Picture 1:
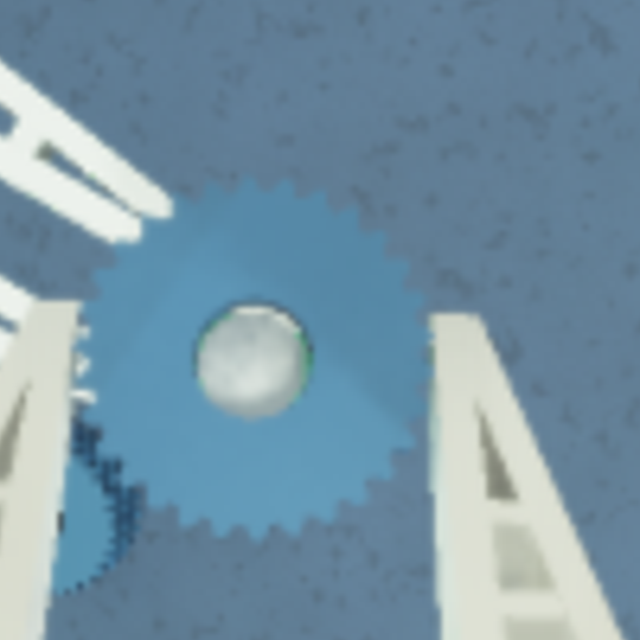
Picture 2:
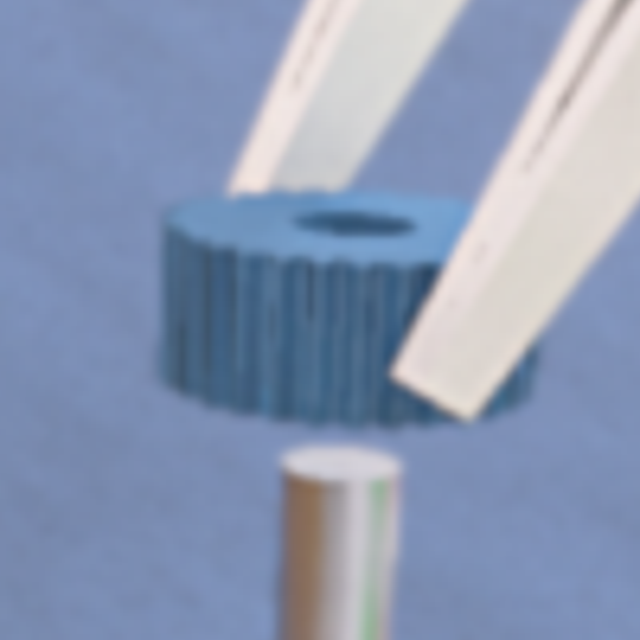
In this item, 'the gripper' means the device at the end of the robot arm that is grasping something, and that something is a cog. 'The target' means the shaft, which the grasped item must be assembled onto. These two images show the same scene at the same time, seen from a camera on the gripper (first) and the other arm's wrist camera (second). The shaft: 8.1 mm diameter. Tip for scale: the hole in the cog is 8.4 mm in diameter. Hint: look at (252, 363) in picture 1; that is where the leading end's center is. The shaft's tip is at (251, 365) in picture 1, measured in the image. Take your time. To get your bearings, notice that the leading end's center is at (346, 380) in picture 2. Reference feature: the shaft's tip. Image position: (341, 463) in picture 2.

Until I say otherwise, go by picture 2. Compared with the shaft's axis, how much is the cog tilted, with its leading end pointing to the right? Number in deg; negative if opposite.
0

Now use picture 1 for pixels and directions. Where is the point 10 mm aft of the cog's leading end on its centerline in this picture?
(253, 358)

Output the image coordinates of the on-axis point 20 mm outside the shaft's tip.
(252, 356)

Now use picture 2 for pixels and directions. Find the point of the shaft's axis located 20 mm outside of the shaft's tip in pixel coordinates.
(358, 165)

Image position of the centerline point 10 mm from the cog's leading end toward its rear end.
(354, 230)

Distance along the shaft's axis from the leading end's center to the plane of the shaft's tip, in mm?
5.7 mm

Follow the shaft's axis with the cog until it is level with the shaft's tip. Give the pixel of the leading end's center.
(341, 463)

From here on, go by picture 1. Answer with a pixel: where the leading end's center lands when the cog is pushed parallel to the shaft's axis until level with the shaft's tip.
(252, 366)
